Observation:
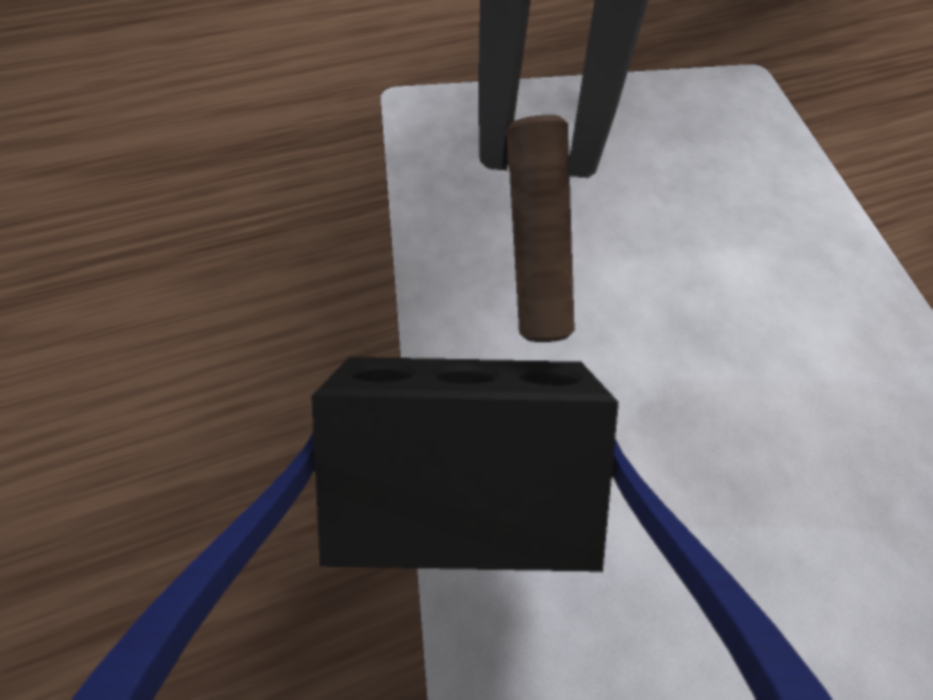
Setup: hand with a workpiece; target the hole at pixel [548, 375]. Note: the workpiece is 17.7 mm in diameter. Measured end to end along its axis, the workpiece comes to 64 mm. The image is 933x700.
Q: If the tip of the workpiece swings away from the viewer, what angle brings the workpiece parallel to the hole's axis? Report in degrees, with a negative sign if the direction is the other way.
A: -2
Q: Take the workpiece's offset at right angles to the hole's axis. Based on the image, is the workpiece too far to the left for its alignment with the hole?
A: Yes
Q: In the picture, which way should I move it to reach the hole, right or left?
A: right
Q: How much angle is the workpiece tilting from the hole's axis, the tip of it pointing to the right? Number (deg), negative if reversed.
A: 6
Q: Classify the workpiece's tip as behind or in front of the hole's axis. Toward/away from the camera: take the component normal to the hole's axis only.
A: Behind
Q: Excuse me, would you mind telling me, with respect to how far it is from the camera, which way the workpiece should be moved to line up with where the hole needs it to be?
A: Nearer the camera
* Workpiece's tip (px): (546,337)
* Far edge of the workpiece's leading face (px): (547,332)
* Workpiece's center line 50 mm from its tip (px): (539,172)
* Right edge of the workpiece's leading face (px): (568,336)
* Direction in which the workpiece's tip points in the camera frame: [0.08, 0.97, 0.24]
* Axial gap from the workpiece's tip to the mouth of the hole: 10 mm
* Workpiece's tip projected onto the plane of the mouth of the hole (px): (545,366)
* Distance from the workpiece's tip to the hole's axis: 10 mm
